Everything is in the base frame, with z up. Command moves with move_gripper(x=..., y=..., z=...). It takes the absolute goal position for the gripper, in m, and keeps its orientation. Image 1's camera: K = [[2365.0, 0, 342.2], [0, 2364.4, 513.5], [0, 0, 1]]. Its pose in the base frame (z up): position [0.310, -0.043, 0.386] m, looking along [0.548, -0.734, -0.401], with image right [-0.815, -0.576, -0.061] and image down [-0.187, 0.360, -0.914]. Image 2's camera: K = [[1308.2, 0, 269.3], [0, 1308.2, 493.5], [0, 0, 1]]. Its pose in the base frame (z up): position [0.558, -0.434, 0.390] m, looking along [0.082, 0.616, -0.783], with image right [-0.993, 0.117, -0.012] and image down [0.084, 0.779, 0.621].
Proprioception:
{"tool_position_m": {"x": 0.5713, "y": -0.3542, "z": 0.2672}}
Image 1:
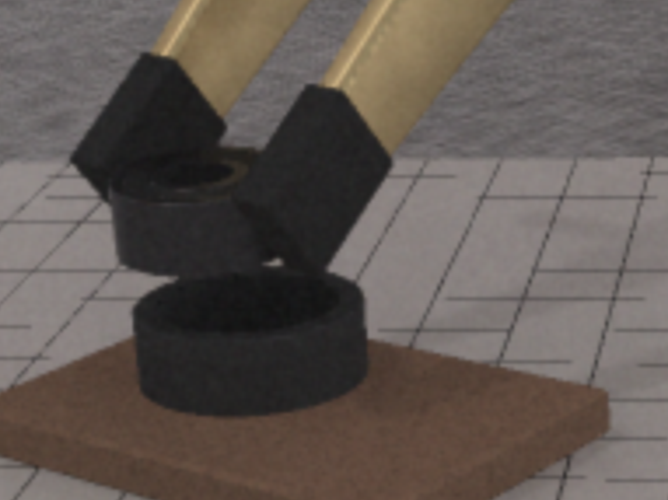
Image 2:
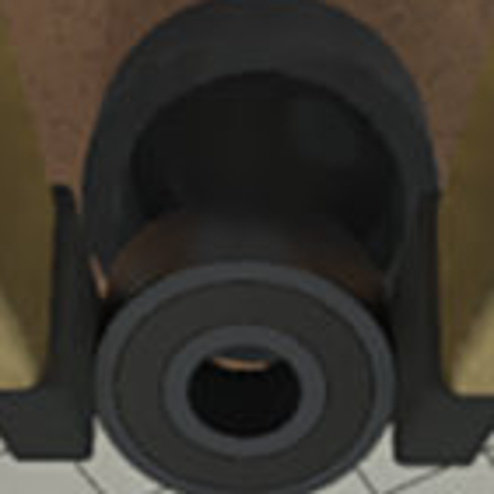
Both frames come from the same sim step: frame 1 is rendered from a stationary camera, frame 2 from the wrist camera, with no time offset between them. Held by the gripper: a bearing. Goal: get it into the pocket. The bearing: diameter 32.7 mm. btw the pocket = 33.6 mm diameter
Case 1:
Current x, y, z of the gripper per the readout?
{"x": 0.5713, "y": -0.3542, "z": 0.2672}
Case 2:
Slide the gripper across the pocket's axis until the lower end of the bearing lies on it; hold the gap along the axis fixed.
move_gripper(x=0.5689, y=-0.3615, z=0.2672)
